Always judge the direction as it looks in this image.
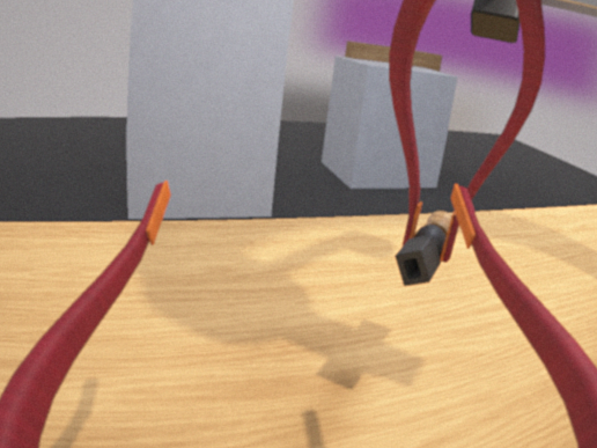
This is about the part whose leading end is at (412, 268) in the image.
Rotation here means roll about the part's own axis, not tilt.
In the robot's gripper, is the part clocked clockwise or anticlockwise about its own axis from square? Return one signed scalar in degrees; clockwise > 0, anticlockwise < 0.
-28.9
